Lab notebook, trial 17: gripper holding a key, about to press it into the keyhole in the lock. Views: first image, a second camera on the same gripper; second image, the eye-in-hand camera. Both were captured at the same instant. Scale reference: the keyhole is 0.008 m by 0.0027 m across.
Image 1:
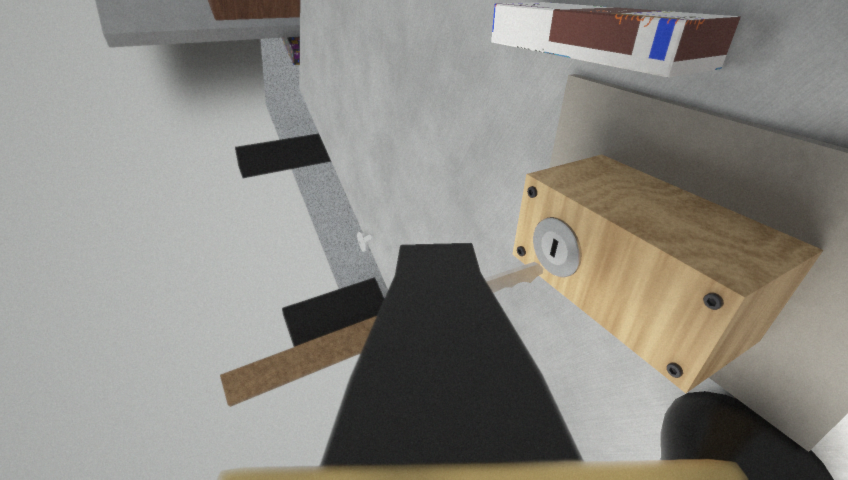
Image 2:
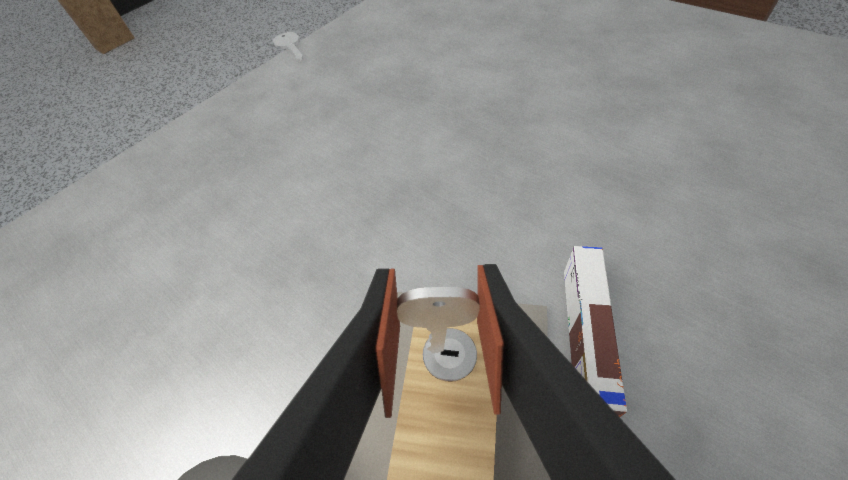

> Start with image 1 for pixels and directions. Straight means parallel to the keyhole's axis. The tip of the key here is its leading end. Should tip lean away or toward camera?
toward
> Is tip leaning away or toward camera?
away
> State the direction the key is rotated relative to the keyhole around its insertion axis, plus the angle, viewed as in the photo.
counterclockwise, 10°
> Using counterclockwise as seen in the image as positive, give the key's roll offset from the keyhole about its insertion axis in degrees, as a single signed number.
10
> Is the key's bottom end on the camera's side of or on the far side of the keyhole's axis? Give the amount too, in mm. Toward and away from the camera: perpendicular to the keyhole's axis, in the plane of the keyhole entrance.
Far side, 3 mm
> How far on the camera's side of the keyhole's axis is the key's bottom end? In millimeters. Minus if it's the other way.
-3
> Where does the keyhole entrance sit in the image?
(554, 248)
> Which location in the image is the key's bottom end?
(540, 269)
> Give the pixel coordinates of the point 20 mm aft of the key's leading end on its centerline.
(502, 283)
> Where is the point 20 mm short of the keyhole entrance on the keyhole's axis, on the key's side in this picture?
(514, 262)
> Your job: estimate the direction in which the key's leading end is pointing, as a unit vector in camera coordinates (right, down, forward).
[0.84, -0.21, 0.51]
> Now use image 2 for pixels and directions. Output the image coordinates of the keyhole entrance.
(449, 353)
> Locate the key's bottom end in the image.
(434, 350)
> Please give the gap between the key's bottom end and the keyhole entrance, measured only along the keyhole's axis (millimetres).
8 mm
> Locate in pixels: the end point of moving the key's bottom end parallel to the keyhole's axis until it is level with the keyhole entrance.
(435, 356)
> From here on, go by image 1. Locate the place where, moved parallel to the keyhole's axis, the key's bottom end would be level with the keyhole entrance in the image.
(555, 263)
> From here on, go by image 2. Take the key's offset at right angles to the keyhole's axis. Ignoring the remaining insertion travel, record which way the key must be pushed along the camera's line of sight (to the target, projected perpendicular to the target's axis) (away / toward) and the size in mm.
Away, 1 mm
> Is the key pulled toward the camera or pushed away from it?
pulled
